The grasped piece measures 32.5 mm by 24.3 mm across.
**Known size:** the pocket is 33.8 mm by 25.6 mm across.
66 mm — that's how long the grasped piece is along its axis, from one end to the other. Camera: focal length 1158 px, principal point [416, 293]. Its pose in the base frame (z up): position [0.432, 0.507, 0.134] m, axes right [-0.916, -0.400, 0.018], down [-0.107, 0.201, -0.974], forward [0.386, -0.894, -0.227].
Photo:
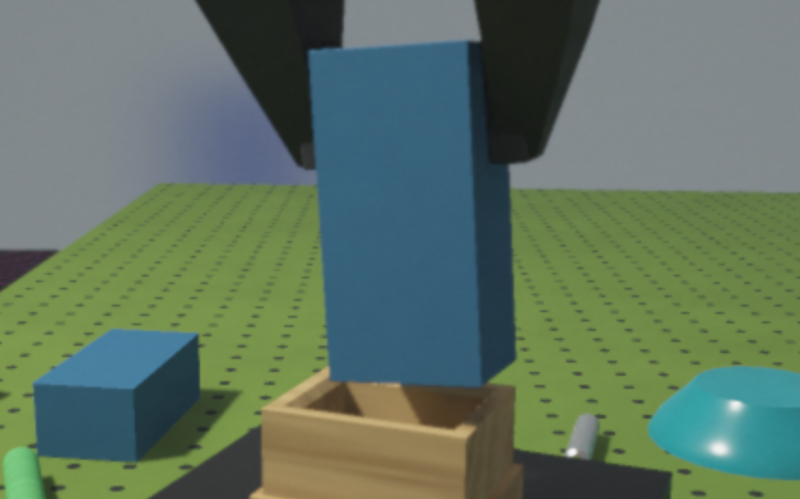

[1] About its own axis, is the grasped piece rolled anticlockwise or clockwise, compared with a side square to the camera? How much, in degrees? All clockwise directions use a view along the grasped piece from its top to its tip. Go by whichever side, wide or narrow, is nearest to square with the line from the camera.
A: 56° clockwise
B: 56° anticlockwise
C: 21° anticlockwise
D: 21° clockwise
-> D
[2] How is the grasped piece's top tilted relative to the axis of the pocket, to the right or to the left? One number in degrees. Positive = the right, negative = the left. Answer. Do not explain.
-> -4
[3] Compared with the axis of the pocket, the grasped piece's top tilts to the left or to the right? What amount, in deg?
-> left, 4°
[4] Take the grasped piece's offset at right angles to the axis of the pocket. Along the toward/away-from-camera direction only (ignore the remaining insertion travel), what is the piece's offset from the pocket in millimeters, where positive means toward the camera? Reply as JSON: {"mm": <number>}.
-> {"mm": 5.0}
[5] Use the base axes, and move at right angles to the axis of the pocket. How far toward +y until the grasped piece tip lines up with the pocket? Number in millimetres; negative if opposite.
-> -1.9
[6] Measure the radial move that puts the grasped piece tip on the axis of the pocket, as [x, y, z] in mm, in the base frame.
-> [8.0, -1.9, 0.0]
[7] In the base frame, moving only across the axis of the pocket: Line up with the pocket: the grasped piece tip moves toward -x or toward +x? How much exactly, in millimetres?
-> +x, 8.0 mm
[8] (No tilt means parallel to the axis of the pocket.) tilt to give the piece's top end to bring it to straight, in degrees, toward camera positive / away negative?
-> +4°
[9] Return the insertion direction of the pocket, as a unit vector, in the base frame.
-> [0.00, 0.00, -1.00]
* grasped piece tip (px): [425, 371]
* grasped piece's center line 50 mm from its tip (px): [413, 128]
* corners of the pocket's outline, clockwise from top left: [295, 404], [345, 371], [486, 389], [449, 426]
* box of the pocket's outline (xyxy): [295, 371, 486, 426]
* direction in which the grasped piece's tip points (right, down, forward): [0.05, 0.99, 0.16]
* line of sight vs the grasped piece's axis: 77°
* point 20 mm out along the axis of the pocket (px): [394, 306]
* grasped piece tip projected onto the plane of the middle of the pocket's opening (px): [424, 404]
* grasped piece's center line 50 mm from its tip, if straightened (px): [430, 129]
